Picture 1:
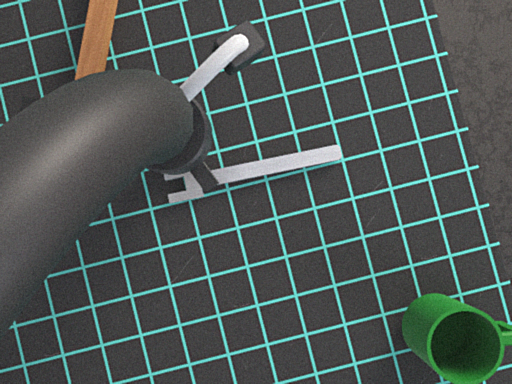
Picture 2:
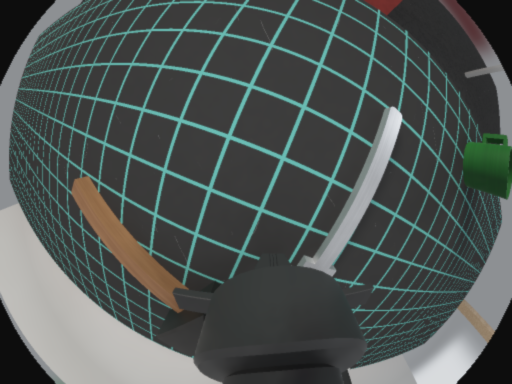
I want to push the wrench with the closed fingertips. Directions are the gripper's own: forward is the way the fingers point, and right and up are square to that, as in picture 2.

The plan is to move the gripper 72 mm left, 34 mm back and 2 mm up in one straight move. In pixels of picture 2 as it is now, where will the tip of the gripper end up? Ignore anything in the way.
(175, 274)

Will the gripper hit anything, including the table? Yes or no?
No

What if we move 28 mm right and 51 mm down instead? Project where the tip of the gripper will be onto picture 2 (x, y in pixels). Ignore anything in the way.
(297, 293)
